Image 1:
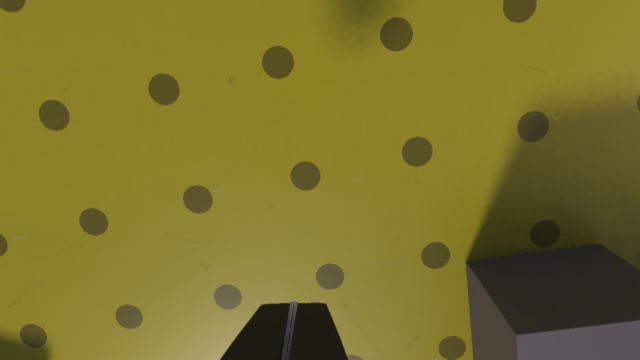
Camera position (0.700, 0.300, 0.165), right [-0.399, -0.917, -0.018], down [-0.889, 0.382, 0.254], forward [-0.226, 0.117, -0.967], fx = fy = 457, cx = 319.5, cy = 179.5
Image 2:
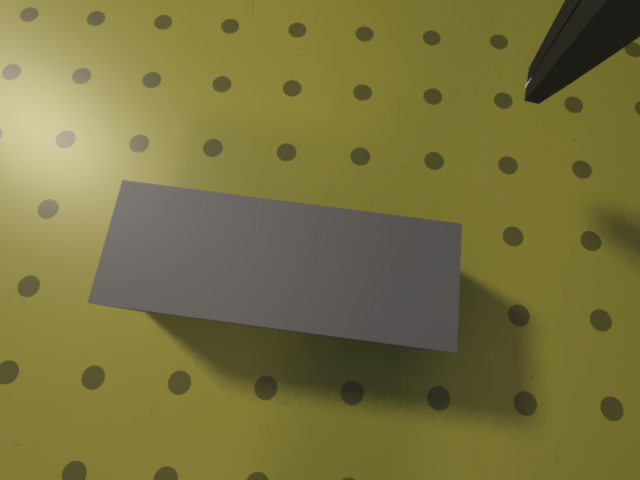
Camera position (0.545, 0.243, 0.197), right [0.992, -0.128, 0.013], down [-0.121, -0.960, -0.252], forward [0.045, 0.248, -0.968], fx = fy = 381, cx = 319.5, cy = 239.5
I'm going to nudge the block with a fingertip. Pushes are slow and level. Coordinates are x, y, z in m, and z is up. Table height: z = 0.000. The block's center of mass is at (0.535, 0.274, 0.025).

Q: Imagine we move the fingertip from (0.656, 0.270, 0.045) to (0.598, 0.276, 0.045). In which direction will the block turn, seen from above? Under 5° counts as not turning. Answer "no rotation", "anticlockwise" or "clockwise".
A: no rotation

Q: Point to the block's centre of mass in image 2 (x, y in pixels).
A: (285, 272)
